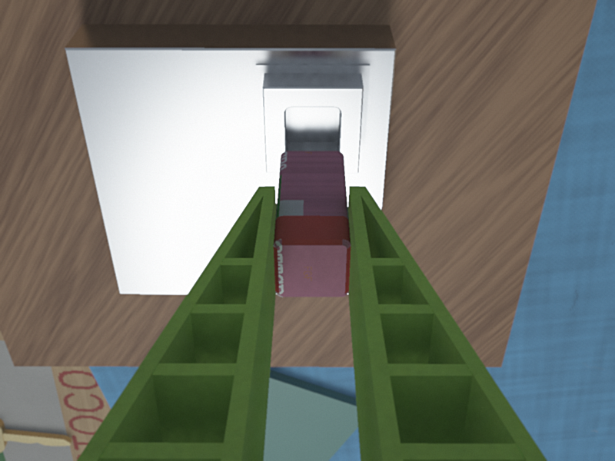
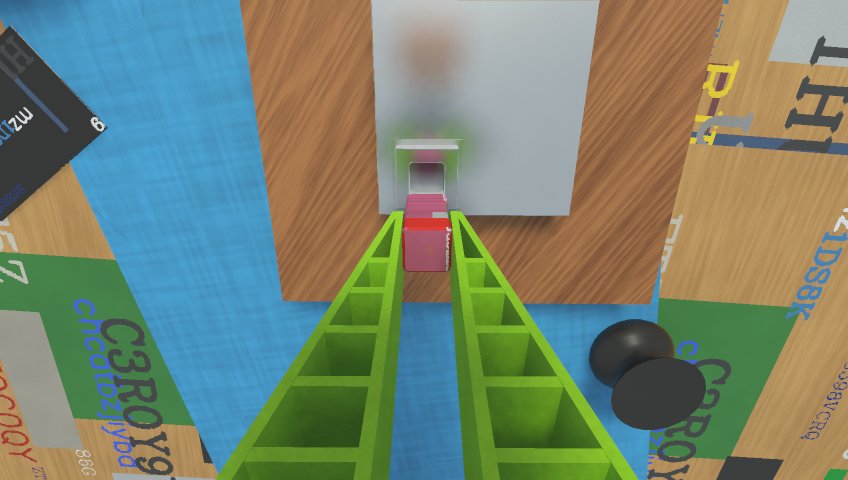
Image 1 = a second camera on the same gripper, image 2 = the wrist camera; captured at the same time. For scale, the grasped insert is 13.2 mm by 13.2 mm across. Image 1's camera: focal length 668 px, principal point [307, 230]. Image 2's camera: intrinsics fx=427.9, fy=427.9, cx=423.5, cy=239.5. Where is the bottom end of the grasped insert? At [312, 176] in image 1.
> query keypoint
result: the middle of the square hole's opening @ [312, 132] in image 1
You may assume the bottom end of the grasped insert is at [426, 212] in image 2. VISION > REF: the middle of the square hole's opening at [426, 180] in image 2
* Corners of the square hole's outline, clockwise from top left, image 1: [284, 107], [340, 107], [339, 156], [285, 156]
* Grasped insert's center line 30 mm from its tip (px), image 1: [312, 268]
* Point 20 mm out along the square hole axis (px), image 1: [313, 176]
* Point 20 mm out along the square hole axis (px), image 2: [426, 195]
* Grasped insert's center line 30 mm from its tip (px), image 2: [426, 249]
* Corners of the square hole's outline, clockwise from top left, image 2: [409, 162], [444, 162], [443, 197], [409, 196]
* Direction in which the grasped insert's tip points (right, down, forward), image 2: [0.01, -0.39, 0.92]
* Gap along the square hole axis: 26 mm
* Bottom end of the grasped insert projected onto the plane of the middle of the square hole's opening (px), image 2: [427, 190]
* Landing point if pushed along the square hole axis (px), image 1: [311, 117]
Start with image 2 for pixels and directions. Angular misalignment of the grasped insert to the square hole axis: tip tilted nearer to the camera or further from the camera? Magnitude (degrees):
0°
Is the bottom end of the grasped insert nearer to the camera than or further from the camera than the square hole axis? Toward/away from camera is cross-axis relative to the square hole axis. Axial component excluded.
Further
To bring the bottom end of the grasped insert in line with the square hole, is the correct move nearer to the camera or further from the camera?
Nearer
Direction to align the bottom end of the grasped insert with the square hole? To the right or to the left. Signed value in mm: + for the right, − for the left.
0
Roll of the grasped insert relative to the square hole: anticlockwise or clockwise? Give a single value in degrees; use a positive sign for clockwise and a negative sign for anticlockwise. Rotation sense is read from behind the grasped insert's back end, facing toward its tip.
0
